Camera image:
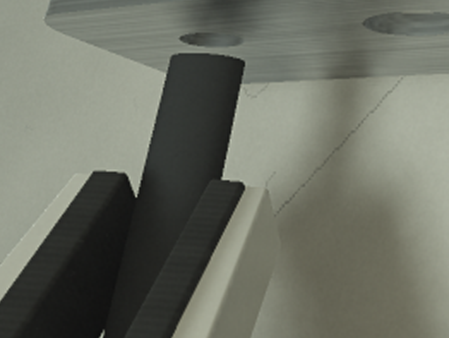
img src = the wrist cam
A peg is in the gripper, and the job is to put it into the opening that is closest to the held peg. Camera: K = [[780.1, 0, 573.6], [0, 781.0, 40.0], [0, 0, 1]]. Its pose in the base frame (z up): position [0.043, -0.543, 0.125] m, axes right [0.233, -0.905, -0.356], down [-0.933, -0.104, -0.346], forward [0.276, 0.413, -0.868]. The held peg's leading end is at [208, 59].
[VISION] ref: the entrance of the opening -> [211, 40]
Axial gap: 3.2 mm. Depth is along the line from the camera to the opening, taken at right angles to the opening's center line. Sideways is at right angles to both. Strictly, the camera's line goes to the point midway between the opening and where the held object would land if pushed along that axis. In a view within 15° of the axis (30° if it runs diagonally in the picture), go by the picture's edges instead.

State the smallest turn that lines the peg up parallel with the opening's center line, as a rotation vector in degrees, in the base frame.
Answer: [0, -1, -3]
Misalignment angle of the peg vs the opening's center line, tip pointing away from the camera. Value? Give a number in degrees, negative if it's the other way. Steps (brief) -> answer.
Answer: If it were straight, the peg would be seen about 75° from end-on
It's seen about 72° from end-on
Its back end leans 75 - 72 = 3° closer to the camera, so its tip points farther from the camera
So: 3
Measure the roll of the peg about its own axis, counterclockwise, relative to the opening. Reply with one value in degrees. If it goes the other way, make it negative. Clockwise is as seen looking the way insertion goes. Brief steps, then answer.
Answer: Across its tip, its midline runs from [172, 58] to [244, 61]
Matched to the opening, that would run from [181, 63] to [236, 56]
So it's rolled about 24° clockwise
So: -24
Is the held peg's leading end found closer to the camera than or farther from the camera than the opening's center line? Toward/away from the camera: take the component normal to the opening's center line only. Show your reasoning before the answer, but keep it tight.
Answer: Tip at [208, 59], opening at [211, 40]
Gap along the axis ≈ 3.2 mm
Pushed straight in, it lands at [212, 42]
Its miss has a component of 2.6 px farther from the camera
Scale that way ≈ 1.57 px/mm
Offset = 2.6 / 1.57 = 1.7 mm
So: Farther
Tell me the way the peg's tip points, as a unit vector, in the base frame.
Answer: [0.97, 0.23, -0.02]
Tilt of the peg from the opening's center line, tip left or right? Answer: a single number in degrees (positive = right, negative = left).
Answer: -1
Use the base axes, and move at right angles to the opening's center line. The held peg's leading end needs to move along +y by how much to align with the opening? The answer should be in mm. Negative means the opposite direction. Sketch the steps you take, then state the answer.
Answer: Move right ≈ -0.2 mm, along [0.12, -0.65, -0.75]
Move farther from the camera ≈ -1.6 mm, along [-0.13, 0.74, -0.66]
y: -0.2 × -0.65 + -1.6 × 0.74 = -1.1 mm
So: -1.1
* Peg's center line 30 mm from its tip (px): [170, 230]
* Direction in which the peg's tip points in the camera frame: [0.03, -0.92, 0.38]
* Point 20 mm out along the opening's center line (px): [184, 150]
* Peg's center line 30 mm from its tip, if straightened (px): [166, 230]
